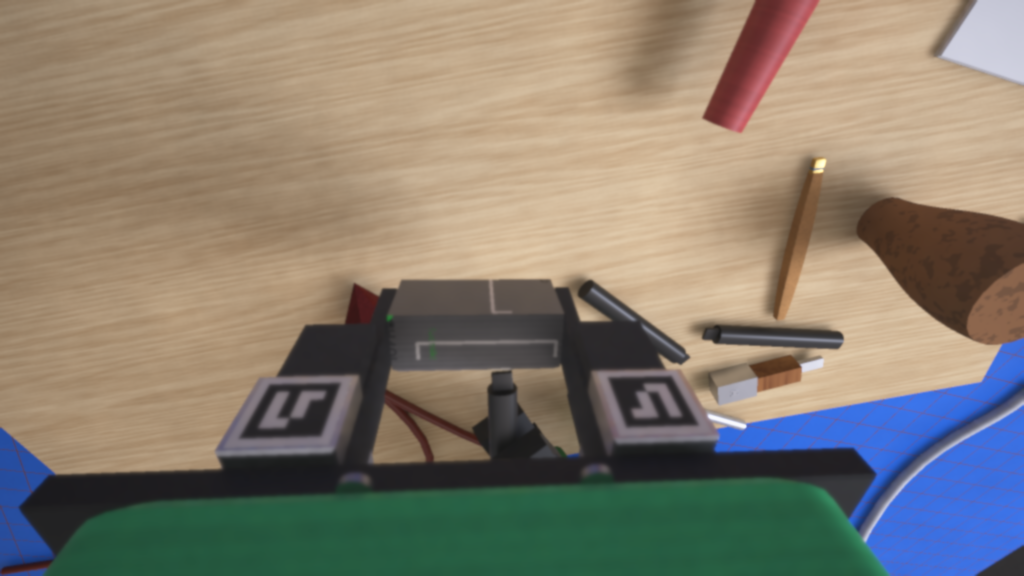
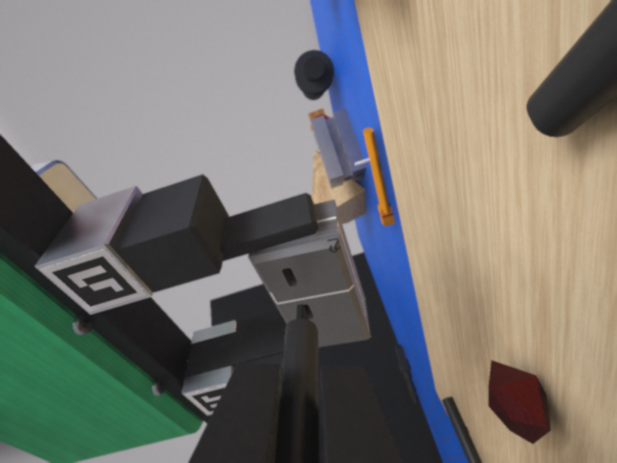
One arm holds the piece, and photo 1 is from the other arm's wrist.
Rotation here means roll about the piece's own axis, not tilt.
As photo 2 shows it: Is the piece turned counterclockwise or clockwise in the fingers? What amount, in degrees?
16 degrees counterclockwise

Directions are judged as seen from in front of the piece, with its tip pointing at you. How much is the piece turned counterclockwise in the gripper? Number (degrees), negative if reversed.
-16
